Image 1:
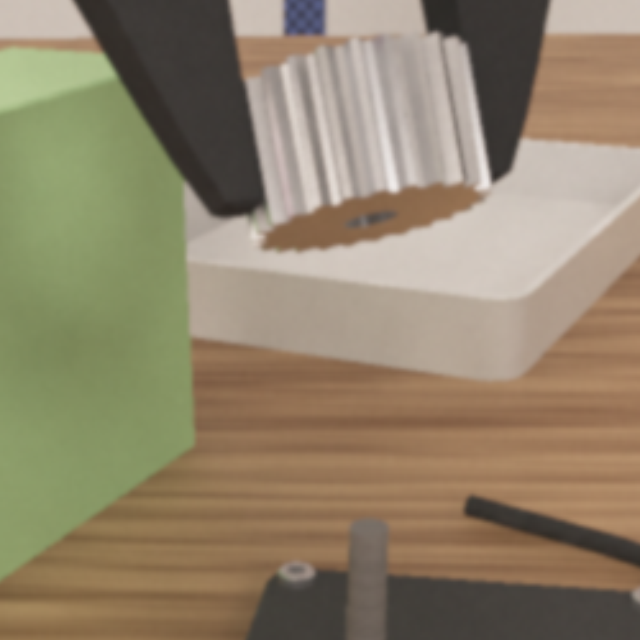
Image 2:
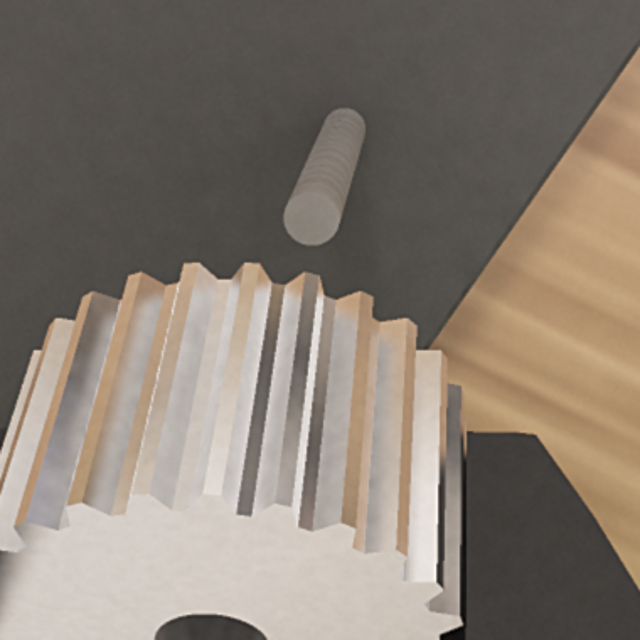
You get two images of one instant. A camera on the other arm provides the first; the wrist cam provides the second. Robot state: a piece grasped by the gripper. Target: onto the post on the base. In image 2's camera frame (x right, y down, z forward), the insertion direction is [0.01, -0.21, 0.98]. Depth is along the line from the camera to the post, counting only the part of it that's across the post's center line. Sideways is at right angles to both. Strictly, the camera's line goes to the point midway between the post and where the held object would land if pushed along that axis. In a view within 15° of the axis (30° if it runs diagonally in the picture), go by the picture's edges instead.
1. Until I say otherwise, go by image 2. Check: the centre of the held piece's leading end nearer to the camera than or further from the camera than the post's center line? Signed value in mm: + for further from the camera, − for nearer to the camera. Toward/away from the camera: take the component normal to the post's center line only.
2.4
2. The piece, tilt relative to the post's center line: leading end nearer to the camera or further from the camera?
nearer
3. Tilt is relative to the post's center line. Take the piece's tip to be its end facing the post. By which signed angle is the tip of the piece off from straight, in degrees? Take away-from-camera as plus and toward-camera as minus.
-27°
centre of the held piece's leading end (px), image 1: (370, 219)
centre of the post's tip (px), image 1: (369, 527)
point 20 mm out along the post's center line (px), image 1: (373, 375)
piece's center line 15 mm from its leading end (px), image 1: (346, 85)
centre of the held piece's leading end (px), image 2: (248, 416)
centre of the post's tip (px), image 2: (311, 218)
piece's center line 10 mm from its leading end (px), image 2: (226, 555)
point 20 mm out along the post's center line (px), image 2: (285, 289)
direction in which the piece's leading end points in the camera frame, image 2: [0.02, -0.64, 0.77]
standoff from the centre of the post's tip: 37.7 mm
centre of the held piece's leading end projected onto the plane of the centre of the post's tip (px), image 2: (308, 244)
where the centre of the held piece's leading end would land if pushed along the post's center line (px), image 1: (362, 519)
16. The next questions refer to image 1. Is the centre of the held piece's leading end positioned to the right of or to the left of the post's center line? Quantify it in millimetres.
left, 0.9 mm
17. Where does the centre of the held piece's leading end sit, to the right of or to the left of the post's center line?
left
